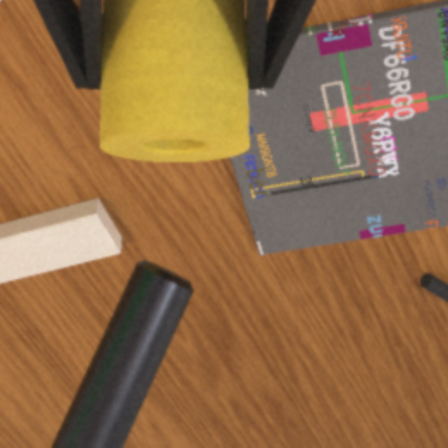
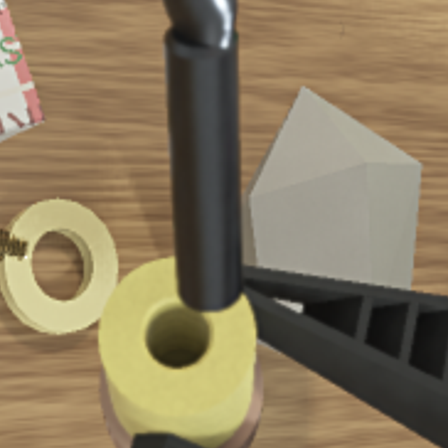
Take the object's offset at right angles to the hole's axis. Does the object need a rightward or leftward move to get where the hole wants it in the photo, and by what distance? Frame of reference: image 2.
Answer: Leftward, 4 mm
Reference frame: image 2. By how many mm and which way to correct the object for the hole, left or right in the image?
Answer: 4 mm left
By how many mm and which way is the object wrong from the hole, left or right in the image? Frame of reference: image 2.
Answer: 4 mm right
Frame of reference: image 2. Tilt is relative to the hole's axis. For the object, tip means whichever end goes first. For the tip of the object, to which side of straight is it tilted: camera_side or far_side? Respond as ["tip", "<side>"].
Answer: ["tip", "camera_side"]
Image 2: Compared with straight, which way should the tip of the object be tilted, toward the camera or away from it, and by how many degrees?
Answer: Away from the camera, 27°
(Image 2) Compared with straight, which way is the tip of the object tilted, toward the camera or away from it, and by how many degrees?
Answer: Toward the camera, 27°
